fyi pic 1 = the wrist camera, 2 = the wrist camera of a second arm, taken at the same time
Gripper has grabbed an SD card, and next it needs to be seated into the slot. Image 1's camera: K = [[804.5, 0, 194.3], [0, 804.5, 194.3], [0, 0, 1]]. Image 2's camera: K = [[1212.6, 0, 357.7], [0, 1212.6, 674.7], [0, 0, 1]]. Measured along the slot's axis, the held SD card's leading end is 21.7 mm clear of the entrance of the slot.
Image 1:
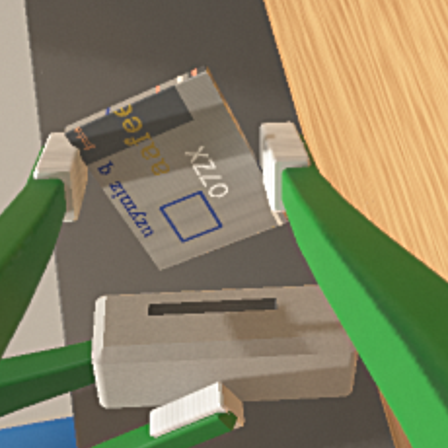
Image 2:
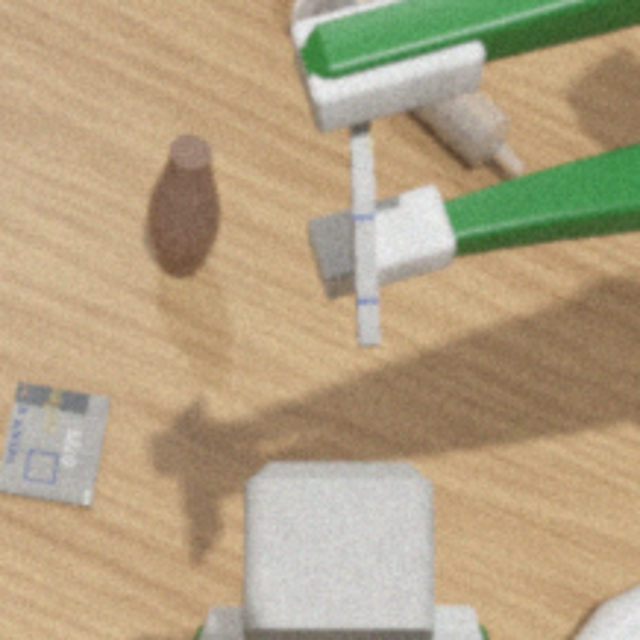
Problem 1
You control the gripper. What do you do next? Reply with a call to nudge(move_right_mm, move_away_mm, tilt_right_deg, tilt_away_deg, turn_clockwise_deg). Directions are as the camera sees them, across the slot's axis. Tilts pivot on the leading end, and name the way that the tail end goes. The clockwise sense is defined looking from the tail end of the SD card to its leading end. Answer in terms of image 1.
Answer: nudge(-2.0, 4.9, 24, -2, 0)
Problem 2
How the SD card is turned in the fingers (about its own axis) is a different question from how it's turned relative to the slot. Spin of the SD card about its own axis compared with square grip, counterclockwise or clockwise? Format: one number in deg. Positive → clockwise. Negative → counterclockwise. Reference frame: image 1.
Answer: +1
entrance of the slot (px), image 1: [212, 306]
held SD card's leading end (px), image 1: [222, 243]
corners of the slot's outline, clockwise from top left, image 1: [148, 303], [276, 297], [278, 309], [148, 315]
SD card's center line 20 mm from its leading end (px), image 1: [170, 158]
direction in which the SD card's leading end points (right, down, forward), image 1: [0.44, 0.70, 0.56]
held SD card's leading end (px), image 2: [367, 346]
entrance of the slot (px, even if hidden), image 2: [322, 527]
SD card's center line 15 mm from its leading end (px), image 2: [362, 205]
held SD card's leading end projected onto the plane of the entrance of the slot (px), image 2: [368, 531]
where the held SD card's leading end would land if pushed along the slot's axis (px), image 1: [223, 326]
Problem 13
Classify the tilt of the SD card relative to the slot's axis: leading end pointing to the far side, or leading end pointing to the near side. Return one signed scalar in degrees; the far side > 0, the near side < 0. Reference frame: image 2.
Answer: +24
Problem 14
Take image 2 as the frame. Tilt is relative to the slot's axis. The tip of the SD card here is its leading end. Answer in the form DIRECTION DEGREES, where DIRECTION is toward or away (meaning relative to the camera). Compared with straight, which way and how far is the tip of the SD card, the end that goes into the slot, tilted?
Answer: away 24
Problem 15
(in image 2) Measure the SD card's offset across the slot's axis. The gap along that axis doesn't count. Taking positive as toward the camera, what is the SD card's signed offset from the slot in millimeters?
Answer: -1.7 mm
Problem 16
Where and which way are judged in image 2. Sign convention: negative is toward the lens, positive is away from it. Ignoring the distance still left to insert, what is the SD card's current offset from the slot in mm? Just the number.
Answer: 1.7
